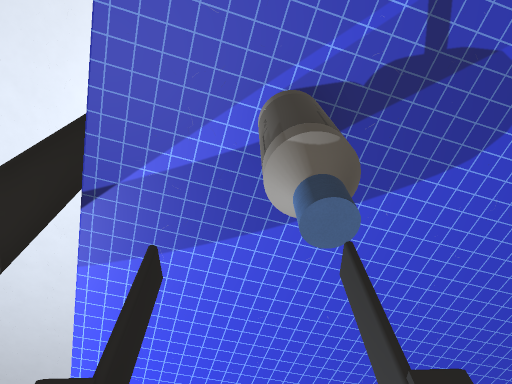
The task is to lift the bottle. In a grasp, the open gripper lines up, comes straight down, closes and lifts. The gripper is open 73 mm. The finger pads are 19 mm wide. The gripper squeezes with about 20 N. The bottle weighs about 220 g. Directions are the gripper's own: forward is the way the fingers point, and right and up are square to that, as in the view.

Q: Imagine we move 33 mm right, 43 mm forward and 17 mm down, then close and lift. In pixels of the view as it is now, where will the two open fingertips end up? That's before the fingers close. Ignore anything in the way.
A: (244, 232) and (377, 230)

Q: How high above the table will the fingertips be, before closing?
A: 133 mm

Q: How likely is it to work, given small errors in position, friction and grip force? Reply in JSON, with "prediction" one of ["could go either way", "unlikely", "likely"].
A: {"prediction": "unlikely"}
